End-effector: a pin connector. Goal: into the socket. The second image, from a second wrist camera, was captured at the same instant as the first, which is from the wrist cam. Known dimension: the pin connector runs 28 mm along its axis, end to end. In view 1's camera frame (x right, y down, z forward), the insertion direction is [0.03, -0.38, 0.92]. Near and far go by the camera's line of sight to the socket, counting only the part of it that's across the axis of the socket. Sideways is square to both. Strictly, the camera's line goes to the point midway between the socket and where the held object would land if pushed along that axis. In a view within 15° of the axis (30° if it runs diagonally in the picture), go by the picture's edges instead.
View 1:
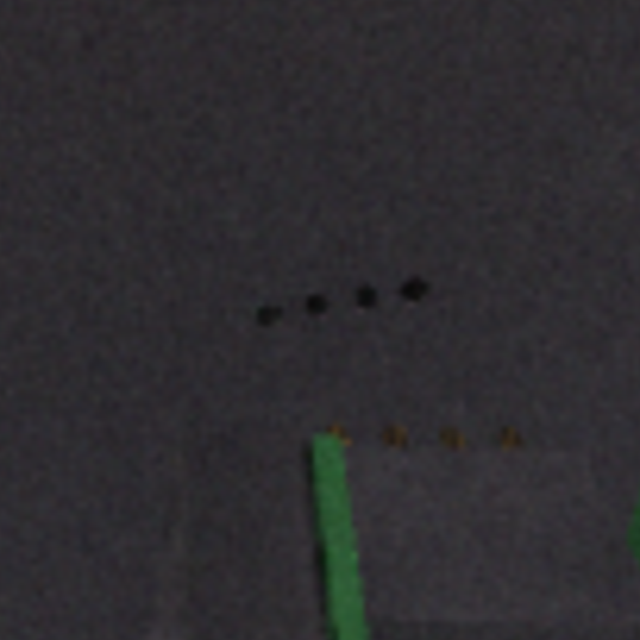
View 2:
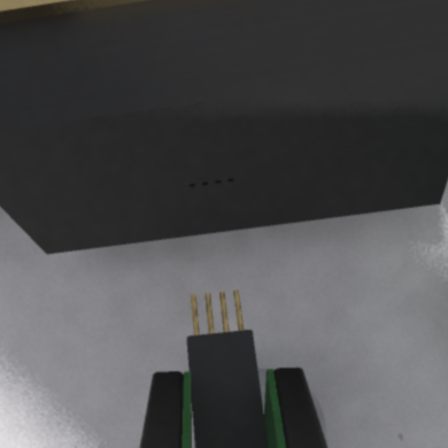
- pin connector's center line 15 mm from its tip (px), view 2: (224,380)
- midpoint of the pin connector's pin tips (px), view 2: (214,293)
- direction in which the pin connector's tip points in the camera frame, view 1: [0.07, -0.36, 0.93]
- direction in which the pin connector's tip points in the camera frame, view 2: [-0.12, -0.85, 0.51]
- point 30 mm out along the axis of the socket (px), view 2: (221,333)
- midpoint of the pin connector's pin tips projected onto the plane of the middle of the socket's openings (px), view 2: (208,183)

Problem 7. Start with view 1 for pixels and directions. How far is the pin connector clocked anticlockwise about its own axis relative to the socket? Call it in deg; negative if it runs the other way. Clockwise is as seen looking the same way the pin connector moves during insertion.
-10.5

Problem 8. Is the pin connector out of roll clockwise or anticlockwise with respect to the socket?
clockwise
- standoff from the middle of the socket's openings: 22.7 mm
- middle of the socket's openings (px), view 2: (211,183)
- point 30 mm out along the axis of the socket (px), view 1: (432,491)
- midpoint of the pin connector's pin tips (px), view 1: (421,435)
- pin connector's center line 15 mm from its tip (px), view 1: (462,542)
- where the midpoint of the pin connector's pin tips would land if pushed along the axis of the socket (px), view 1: (354,300)
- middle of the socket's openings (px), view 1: (341,302)
